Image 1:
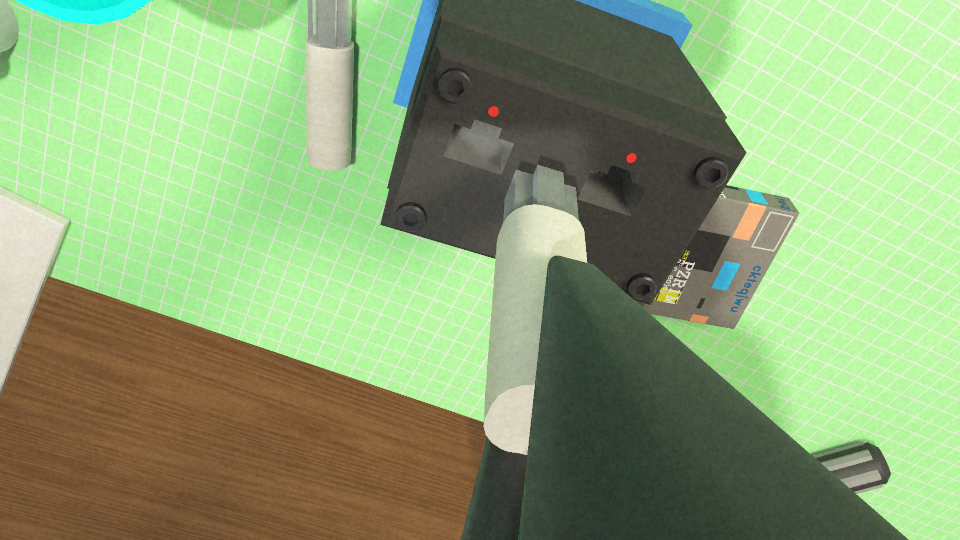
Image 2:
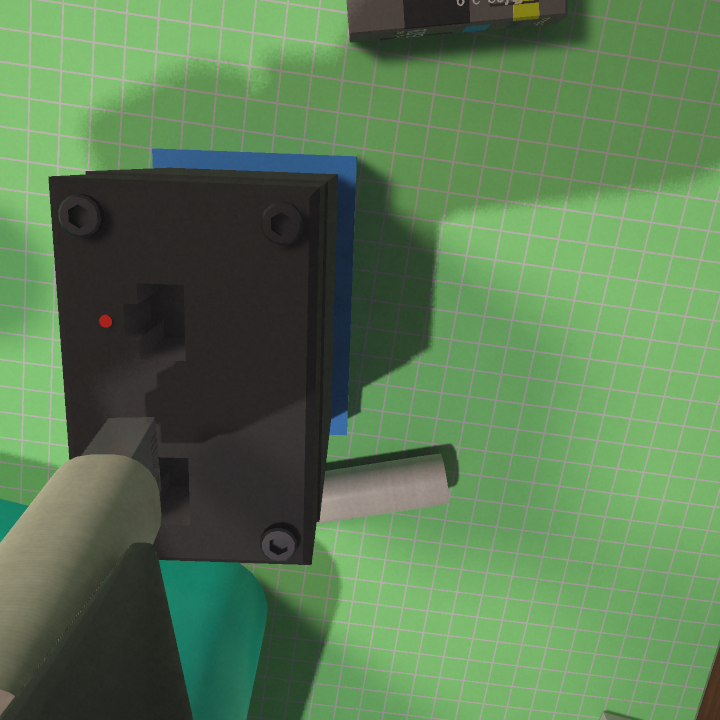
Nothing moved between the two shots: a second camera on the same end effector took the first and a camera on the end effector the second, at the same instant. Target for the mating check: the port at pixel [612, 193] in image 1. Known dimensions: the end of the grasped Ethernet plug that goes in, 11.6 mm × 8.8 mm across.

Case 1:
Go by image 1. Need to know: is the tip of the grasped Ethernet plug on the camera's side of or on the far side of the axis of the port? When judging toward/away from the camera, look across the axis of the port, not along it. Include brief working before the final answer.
Image 1: leading end at [540, 192], port at [612, 193]
Image 2: leading end at [135, 453], port at [161, 322]
Let g be the gap along the axis, d the offset away from image 1's camera, and s the offset to the right in image 1
s ≈ -13.6 mm
In image 1 it looks -4.0 mm out along the axis: 0.51 g + 0.86 d + 0.08 s = -4.0
In image 2 it looks 15.4 mm out along the axis: 0.34 g - 0.94 d - 0.11 s = 15.4
Solving: g = 11.9 mm, d = -10.5 mm
=> Camera's side

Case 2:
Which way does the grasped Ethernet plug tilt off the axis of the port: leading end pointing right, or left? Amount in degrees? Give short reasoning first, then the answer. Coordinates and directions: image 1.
Leading end at [540, 192]
30 mm back along its center line: [540, 295]
If it were straight, that would be at [551, 290]
The difference has a component of 11.5 px left
At about 6.62 px/mm, that's 11.5 / 6.62 = 1.7 mm
Its back end leans asin(1.7 / 30) = 3° that way, so its leading end points right
=> Right, 3 degrees

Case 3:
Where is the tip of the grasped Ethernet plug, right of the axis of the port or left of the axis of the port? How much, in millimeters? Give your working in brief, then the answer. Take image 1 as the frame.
Leading end at [540, 192], port at [612, 193]
Gap along the axis ≈ 12.0 mm
Pushed straight in, it lands at [536, 163]
Its miss has a component of 67.8 px left
Scale that way ≈ 5.0 px/mm
Offset = 67.8 / 5.0 = 13.6 mm
=> Left, 13.6 mm

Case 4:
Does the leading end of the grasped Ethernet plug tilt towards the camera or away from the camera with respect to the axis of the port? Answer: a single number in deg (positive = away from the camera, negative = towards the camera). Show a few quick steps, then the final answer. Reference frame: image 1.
Leading end at [540, 192]
30 mm back along its center line: [540, 295]
If it were straight, that would be at [551, 290]
The difference has a component of 4.0 px away from the camera
At about 5.27 px/mm, that's 4.0 / 5.27 = 0.8 mm
Its back end leans asin(0.8 / 30) = 2° that way, so its leading end points towards the camera
=> -2

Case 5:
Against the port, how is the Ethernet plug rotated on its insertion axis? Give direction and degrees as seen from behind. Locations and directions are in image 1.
Anticlockwise 2°
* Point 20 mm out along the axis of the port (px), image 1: [627, 247]
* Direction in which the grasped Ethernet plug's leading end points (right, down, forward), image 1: [0.06, -0.61, 0.79]
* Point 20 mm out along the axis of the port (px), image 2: [121, 355]
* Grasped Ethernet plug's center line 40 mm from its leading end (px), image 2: [34, 630]
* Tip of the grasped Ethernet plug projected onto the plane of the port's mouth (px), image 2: [157, 424]

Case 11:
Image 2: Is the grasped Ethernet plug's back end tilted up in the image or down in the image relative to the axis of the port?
Down

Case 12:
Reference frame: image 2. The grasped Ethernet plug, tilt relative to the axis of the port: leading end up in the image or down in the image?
Up
